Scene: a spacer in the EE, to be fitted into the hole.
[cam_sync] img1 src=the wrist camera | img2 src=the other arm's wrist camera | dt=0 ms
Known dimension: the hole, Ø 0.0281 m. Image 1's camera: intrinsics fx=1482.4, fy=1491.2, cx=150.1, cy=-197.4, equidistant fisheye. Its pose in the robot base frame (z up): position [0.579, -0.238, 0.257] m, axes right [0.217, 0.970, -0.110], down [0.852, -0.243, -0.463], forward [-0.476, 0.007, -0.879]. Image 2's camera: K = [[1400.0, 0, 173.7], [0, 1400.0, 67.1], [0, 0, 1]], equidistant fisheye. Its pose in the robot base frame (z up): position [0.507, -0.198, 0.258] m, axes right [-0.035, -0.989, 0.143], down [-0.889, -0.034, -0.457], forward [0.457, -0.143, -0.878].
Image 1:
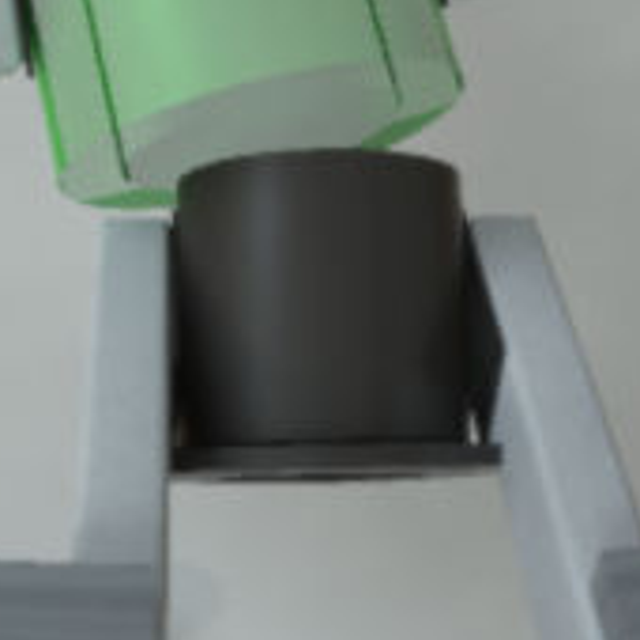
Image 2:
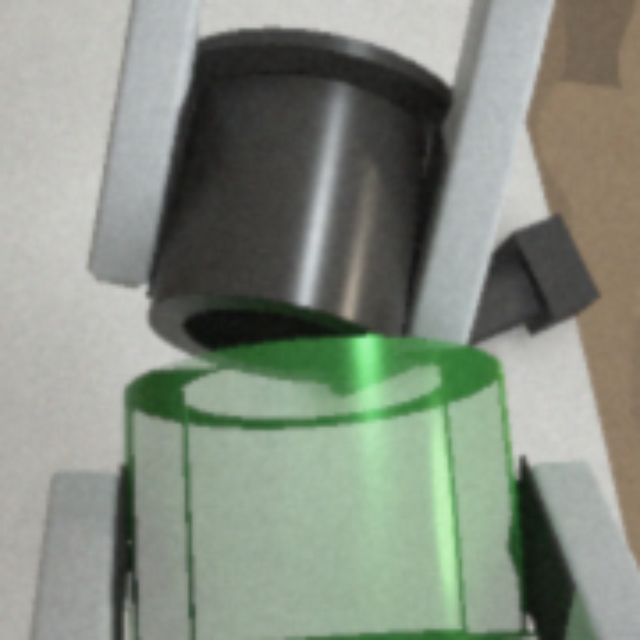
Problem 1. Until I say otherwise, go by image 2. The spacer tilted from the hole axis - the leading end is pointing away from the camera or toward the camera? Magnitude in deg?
3.3° toward
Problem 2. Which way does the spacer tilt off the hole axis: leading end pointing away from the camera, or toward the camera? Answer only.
toward
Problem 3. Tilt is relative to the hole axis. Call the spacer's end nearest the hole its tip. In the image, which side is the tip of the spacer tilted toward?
Left
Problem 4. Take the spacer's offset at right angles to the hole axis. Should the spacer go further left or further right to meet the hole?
right
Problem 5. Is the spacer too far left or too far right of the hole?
left
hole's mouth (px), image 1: (263, 142)
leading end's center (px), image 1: (319, 184)
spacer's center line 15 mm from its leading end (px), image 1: (321, 339)
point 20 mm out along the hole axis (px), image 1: (315, 340)
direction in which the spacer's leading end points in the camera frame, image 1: [0.02, -0.88, 0.47]
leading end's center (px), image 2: (271, 342)
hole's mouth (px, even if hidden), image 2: (313, 389)
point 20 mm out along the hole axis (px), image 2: (300, 213)
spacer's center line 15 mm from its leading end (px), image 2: (294, 215)
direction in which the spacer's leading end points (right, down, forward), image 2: [-0.20, 0.86, -0.47]
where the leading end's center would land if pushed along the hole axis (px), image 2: (274, 390)
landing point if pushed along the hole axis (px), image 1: (305, 132)
